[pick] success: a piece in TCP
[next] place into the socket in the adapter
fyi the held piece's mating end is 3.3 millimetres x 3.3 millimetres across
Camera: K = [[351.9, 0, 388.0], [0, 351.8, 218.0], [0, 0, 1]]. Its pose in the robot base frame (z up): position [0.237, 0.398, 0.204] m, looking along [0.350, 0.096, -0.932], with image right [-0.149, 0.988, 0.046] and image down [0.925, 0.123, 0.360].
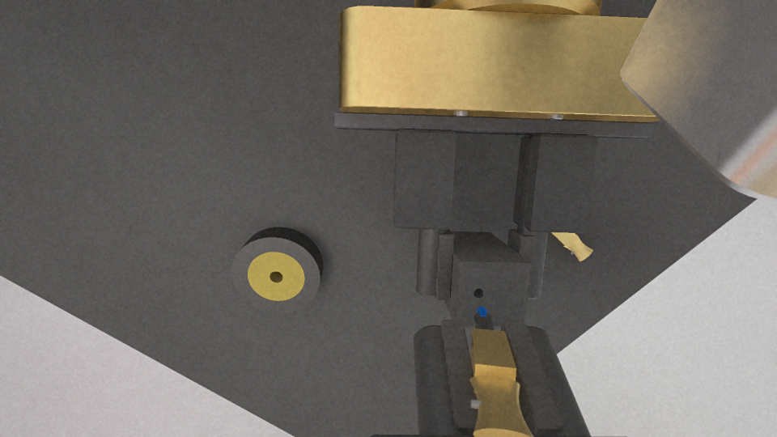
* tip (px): (481, 310)
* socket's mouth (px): (478, 293)
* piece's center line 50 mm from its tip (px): (497, 400)
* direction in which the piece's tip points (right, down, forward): [0.19, -0.13, 0.97]
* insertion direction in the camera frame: [-0.02, -0.19, 0.98]
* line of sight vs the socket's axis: 28 degrees
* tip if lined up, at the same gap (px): (486, 305)
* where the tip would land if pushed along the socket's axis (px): (473, 298)
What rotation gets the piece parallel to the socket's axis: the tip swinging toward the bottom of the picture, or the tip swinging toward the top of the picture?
up
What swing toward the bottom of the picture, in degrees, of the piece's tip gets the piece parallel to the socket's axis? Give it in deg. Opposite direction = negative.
-4
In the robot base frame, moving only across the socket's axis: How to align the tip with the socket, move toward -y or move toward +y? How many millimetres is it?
+y, 1.4 mm
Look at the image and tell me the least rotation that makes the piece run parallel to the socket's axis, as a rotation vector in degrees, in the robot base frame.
[-12, 2, -2]
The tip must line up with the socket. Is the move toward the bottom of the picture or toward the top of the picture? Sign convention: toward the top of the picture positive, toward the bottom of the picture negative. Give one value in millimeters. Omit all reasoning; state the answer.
2.0
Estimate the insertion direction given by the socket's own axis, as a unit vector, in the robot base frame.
[0.17, 0.05, -0.98]
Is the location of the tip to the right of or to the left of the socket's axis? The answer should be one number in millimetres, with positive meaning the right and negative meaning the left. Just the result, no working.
-1.7
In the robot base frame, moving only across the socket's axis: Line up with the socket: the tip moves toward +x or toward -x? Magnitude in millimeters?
-x, 2.2 mm
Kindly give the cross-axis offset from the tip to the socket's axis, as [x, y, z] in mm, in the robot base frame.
[-2.2, 1.4, -0.3]
